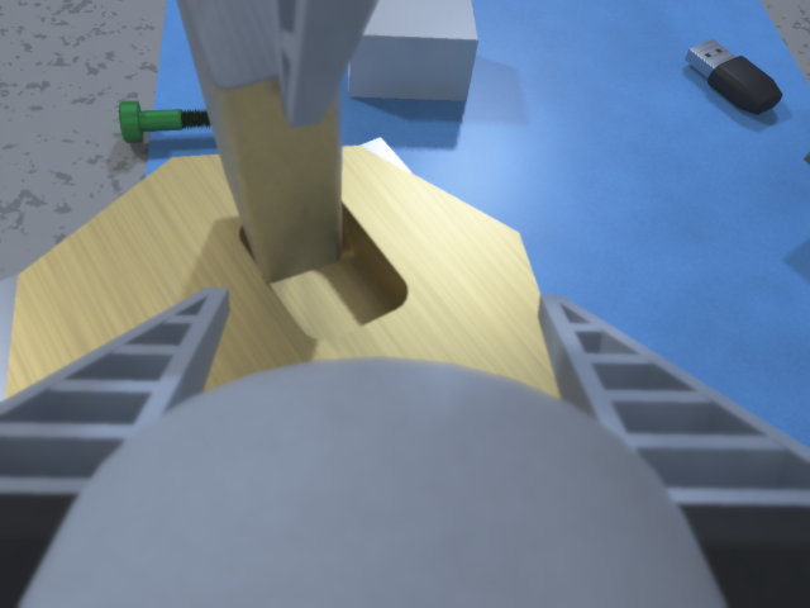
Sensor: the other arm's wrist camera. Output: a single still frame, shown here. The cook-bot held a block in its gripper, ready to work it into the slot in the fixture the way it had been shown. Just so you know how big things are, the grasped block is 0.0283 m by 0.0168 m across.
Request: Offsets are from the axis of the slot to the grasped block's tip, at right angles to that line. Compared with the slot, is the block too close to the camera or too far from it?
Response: Too far
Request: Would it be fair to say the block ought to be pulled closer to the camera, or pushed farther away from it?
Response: pulled
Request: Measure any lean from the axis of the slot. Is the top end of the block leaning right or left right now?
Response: Left
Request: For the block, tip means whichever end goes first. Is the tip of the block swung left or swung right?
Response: It's swung right.
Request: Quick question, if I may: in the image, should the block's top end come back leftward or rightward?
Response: It should come back 2.0° rightward.
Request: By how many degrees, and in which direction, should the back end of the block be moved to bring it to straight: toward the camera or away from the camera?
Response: 17.0°, away from the camera
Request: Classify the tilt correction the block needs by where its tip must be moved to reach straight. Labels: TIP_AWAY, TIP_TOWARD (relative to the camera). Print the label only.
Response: TIP_TOWARD
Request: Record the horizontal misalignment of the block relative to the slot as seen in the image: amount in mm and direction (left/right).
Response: 8.1 mm left
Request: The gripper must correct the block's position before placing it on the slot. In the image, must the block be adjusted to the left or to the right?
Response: To the right
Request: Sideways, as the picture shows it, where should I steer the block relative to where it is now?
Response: Further right
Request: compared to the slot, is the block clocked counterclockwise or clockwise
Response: clockwise
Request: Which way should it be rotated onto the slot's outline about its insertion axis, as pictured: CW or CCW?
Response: CCW
